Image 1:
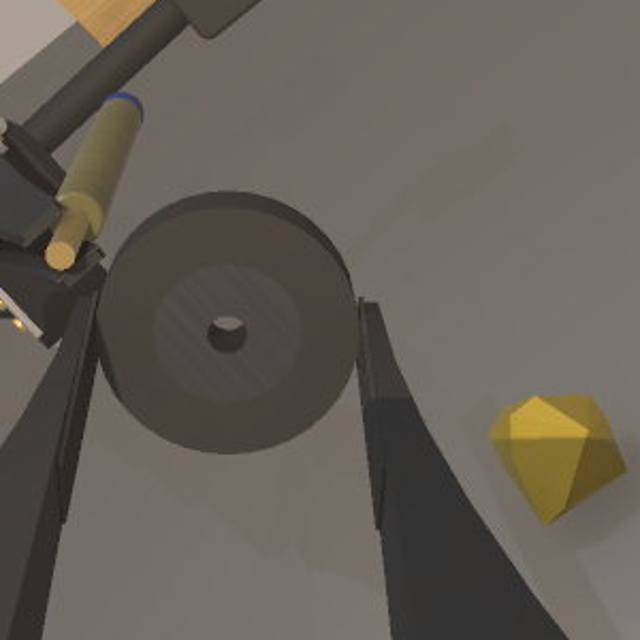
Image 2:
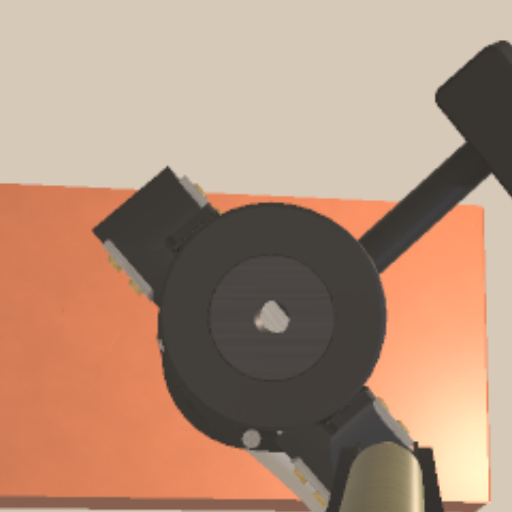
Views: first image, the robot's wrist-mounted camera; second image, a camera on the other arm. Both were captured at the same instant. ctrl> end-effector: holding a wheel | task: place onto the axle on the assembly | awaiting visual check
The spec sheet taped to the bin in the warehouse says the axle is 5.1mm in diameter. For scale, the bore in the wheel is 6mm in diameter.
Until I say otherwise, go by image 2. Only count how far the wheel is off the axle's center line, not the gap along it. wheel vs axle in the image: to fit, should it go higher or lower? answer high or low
low
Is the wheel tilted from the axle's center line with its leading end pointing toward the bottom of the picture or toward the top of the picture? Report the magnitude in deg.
0°
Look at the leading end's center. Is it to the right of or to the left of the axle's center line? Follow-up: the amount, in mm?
Left, 21 mm
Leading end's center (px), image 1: [228, 311]
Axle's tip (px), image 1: [60, 255]
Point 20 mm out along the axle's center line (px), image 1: [43, 294]
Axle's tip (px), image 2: [387, 457]
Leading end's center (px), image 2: [271, 318]
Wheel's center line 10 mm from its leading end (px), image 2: [277, 315]
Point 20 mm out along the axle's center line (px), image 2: [389, 441]
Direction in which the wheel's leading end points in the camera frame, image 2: [0.00, 0.14, -0.99]
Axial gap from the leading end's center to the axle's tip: 22 mm
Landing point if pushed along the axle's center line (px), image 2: [258, 324]
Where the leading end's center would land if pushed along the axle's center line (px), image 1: [230, 267]
